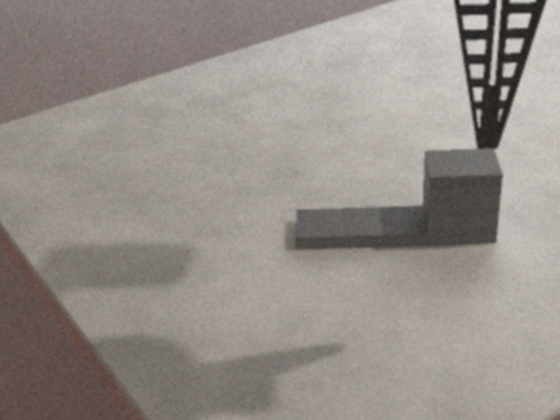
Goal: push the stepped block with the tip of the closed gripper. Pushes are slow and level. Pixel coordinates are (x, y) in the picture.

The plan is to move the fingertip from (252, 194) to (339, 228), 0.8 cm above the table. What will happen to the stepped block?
It slides, and turns counterclockwise by about 15° (seen from above).
